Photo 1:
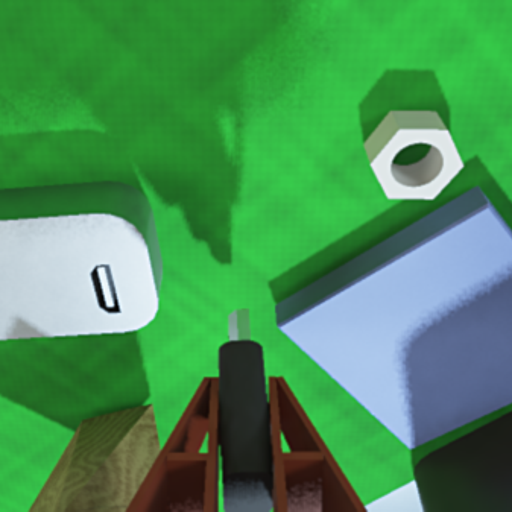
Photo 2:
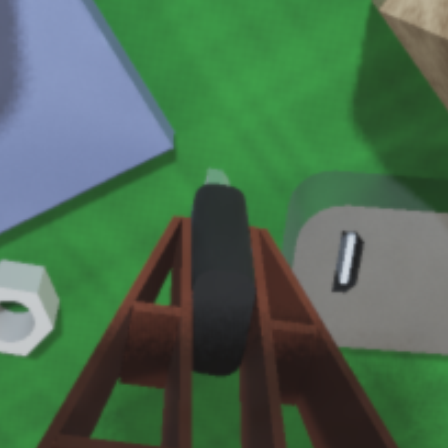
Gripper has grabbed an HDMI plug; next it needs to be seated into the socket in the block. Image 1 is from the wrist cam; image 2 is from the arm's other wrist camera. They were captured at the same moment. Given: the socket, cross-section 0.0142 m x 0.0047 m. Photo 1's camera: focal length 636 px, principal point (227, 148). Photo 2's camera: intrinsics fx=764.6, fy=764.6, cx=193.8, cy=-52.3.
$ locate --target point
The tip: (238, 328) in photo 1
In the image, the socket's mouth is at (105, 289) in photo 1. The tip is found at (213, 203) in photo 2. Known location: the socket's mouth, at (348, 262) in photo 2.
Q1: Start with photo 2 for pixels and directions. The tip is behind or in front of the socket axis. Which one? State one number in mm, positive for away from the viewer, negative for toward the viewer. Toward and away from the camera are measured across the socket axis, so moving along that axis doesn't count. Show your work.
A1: Photo 2: tip at (213, 203), socket at (348, 262)
Photo 1: tip at (238, 328), socket at (105, 289)
Let g be the gap along the axis, d the offset away from photo 2's camera, and s the offset to the right in photo 2
s ≈ -23.6 mm
In photo 2 it looks -16.0 mm out along the axis: 0.64 g + 0.77 d + 0.09 s = -16.0
In photo 1 it looks 2.1 mm out along the axis: 0.69 g - 0.57 d + 0.45 s = 2.1
Solving: g = 2.1 mm, d = -19.8 mm
Final answer: -19.8
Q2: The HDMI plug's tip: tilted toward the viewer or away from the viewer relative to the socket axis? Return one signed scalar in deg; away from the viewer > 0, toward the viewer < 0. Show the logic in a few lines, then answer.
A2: If it were straight, the HDMI plug would be seen about 34° from end-on
It's seen about 27° from end-on
Its rear end leans 34 - 27 = 7° toward the viewer, so its tip points away from the viewer
Final answer: +7
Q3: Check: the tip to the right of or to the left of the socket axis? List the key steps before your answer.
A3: Tip at (213, 203), socket at (348, 262)
Gap along the axis ≈ 1.9 mm
Pushed straight in, it lands at (213, 197)
Its miss has a component of 120.6 px to the left
Scale that way ≈ 5.11 px/mm
Offset = 120.6 / 5.11 = 23.6 mm
Final answer: Left
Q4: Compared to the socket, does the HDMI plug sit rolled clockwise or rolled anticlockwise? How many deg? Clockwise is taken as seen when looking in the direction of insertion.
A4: Clockwise, 4°
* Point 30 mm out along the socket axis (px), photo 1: (75, 406)
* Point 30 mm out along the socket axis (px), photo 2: (386, 386)
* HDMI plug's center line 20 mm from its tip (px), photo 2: (215, 261)
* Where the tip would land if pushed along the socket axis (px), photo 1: (238, 322)
